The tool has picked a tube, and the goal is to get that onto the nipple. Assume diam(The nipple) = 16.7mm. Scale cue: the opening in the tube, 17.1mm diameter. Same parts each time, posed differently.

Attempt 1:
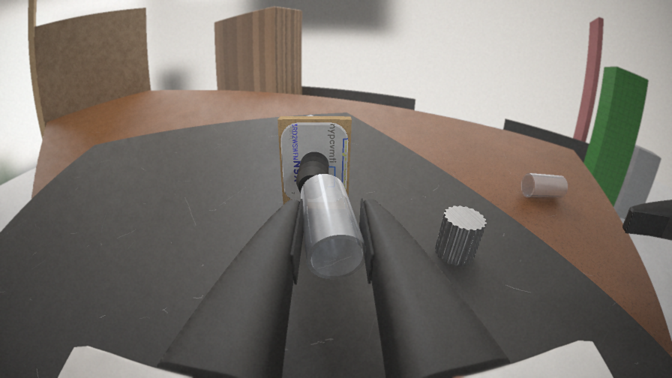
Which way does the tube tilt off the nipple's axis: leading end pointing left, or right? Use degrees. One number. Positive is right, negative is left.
-8
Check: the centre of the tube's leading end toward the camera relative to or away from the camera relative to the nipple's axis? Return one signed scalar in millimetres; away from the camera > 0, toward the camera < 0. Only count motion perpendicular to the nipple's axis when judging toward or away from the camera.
-2.6
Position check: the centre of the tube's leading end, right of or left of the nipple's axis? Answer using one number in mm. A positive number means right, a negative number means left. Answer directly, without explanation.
+5.5

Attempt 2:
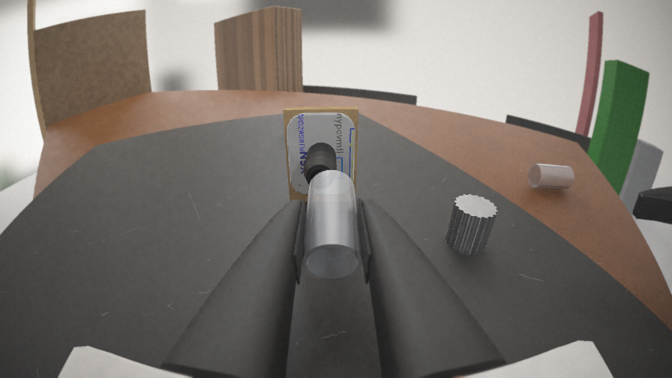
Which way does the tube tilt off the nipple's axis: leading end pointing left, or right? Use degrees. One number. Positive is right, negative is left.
0
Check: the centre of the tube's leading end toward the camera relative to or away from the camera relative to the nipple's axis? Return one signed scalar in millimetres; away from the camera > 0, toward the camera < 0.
+0.9
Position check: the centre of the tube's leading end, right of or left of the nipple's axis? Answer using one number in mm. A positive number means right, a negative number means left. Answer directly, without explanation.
+5.7

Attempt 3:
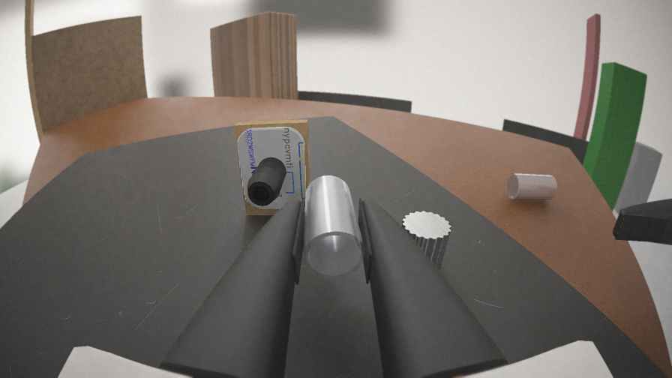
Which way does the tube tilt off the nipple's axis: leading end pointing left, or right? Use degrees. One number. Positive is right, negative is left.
-3
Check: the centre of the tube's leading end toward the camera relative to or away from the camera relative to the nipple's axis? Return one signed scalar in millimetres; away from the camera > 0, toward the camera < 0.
-9.8
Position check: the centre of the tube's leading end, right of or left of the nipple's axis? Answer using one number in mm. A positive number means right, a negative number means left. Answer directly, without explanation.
+30.1

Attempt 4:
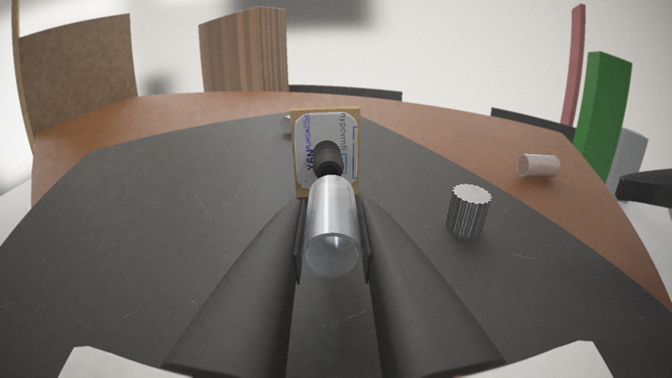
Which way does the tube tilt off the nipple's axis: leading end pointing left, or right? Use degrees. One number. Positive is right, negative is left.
+3
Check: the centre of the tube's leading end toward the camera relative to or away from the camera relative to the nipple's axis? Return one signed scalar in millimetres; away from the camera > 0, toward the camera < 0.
+2.0
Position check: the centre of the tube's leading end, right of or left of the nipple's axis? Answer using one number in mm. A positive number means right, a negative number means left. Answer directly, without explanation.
-0.2

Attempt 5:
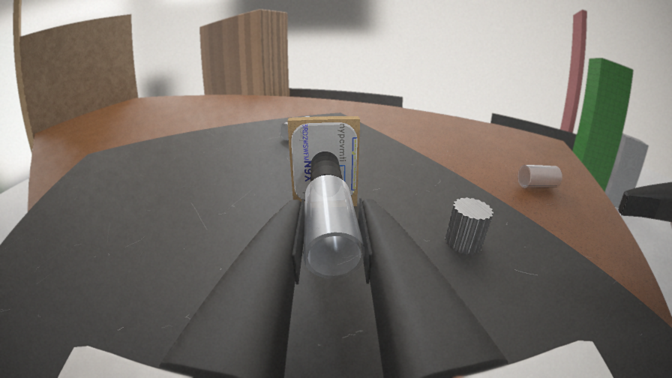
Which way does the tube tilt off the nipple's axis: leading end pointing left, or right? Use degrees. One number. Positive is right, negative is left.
0
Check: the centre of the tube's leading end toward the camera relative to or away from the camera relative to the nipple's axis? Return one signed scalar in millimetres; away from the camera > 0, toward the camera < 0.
-2.1
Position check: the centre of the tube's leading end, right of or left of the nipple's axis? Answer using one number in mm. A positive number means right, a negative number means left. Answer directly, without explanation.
-0.2

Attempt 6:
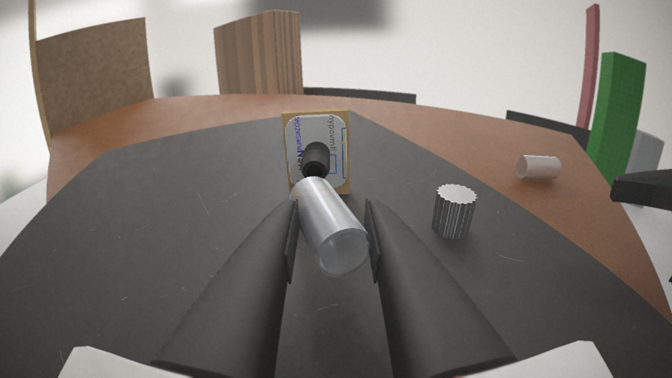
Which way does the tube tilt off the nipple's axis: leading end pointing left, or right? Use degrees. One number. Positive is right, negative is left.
-18
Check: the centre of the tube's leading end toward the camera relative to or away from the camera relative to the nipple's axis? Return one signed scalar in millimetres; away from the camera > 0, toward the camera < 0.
0.0
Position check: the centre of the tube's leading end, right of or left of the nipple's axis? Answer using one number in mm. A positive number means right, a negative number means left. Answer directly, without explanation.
0.0

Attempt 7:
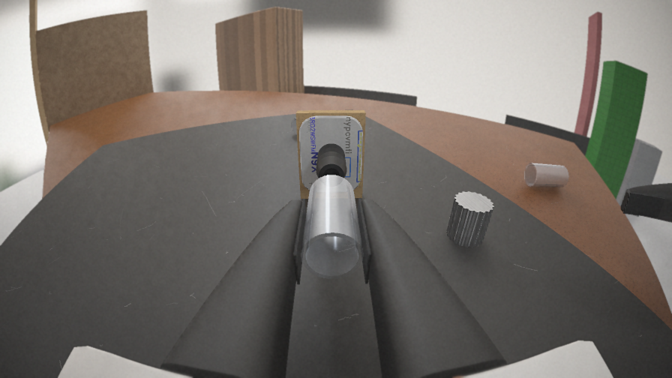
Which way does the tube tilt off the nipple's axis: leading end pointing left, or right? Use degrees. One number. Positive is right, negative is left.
0
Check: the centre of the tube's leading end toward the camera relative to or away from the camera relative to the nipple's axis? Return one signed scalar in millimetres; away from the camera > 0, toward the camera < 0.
0.0
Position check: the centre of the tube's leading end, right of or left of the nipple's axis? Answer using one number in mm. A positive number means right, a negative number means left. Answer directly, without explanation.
0.0
